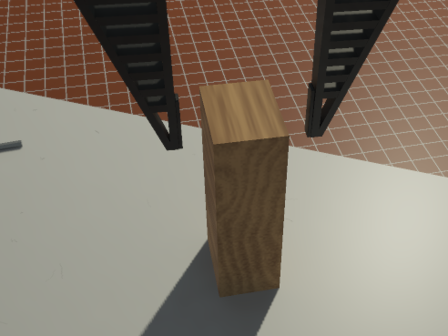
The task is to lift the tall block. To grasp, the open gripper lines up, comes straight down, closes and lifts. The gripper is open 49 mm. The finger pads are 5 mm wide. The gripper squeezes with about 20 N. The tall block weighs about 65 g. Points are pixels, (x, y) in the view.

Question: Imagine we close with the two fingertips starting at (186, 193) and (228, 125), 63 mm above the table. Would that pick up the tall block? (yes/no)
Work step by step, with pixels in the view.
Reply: Way in: clear.
The fingers overlap it by 32 mm from their tips.
They meet a corner or a slope.
That's too steep for friction to hold.
Answer: no
